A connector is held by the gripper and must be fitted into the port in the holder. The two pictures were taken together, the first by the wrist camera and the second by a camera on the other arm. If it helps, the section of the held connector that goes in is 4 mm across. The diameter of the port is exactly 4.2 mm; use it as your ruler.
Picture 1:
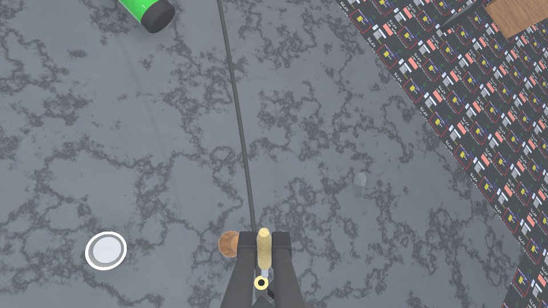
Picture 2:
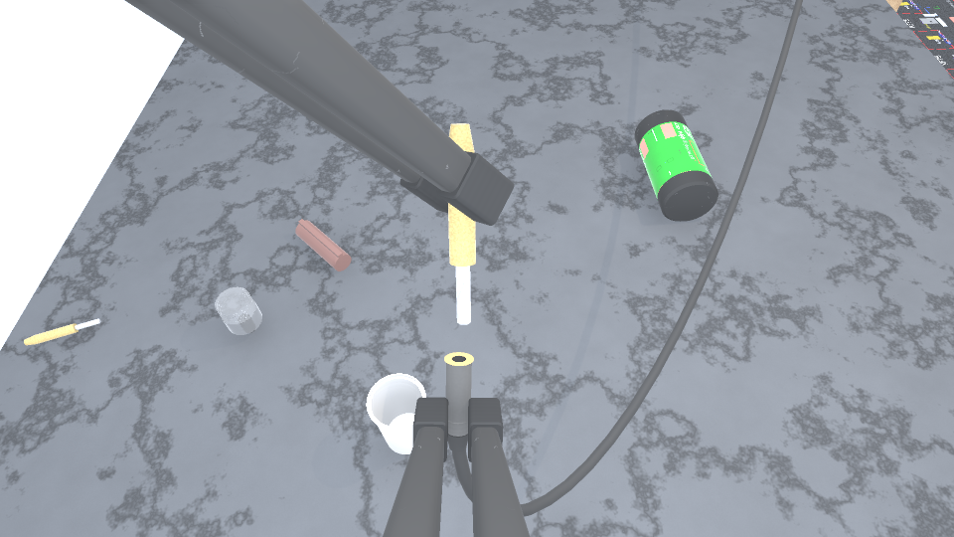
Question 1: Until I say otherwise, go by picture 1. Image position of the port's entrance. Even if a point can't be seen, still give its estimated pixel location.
(261, 282)
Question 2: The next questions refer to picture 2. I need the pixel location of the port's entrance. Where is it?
(459, 359)
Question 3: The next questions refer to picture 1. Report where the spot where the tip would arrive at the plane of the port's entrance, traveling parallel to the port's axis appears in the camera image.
(264, 282)
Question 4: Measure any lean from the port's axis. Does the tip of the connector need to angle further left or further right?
Further left
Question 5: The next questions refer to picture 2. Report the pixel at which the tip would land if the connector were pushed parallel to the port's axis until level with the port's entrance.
(463, 361)
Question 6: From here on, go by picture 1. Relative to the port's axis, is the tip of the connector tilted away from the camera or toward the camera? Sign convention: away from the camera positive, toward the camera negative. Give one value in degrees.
1.3
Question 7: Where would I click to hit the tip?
(264, 275)
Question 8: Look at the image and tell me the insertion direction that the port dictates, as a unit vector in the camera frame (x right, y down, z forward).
[-0.04, 0.65, 0.75]
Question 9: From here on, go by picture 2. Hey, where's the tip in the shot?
(464, 323)
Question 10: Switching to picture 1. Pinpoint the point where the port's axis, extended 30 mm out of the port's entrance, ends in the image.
(261, 262)
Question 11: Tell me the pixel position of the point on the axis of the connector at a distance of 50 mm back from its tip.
(264, 237)
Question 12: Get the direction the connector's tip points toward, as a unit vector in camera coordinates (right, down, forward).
[-0.01, 0.64, 0.77]
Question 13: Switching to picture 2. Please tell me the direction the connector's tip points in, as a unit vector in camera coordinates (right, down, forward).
[0.01, 0.95, 0.30]
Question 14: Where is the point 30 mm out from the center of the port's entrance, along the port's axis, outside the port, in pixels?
(460, 260)
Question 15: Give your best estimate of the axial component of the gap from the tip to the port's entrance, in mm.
12 mm
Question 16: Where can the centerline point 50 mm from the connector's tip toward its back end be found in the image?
(460, 143)
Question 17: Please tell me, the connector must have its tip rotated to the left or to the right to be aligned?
To the left.
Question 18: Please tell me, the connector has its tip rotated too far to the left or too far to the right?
Too far to the right.
